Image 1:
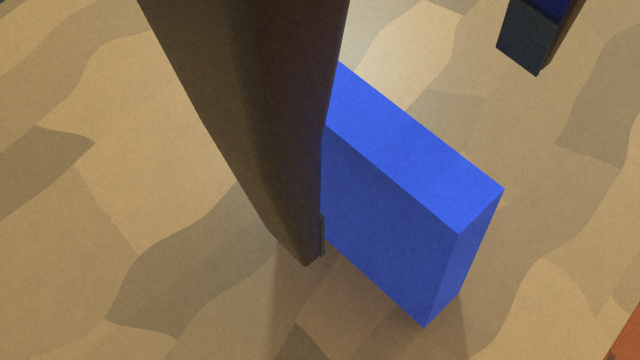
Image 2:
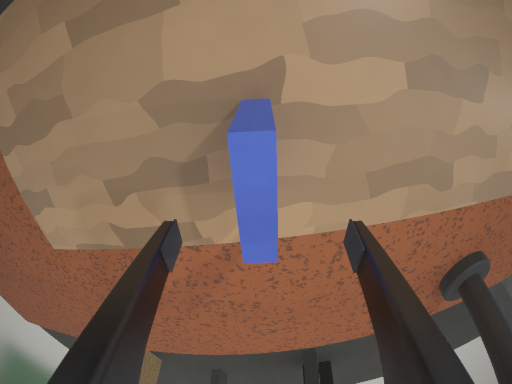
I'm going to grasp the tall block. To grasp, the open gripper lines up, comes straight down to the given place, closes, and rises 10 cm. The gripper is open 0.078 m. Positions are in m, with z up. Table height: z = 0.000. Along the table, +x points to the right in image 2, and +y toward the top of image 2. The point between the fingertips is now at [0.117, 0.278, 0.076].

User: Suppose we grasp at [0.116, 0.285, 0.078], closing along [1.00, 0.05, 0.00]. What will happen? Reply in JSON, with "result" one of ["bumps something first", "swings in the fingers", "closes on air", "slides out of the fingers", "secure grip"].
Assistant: {"result": "closes on air"}
